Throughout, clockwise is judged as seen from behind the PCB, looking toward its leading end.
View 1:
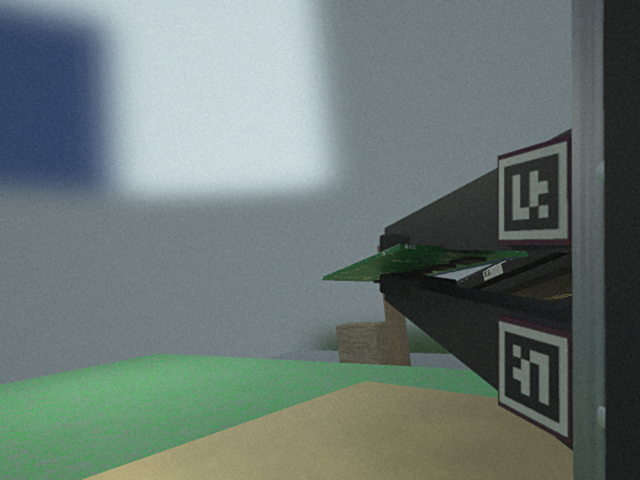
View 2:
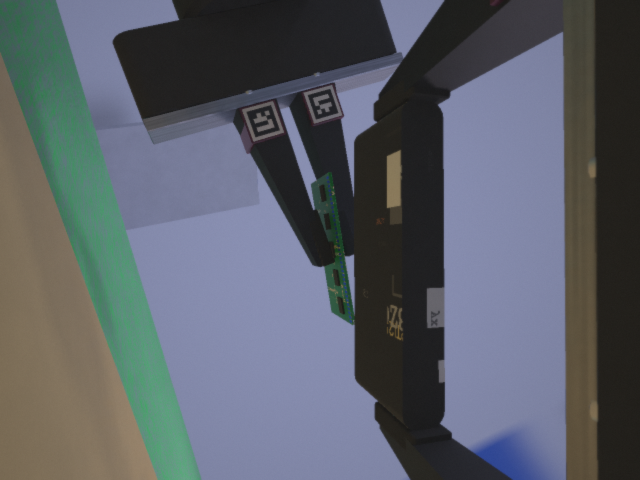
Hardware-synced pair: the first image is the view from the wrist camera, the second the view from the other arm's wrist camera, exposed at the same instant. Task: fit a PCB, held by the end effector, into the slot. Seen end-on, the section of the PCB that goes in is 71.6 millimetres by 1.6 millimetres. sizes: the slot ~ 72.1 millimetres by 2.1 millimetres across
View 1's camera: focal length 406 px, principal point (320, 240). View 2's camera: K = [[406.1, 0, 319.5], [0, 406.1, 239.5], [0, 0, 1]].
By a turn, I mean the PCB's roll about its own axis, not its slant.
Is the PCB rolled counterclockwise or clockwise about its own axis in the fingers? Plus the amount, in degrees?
counterclockwise, 10.8°
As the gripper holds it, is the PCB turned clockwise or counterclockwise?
counterclockwise
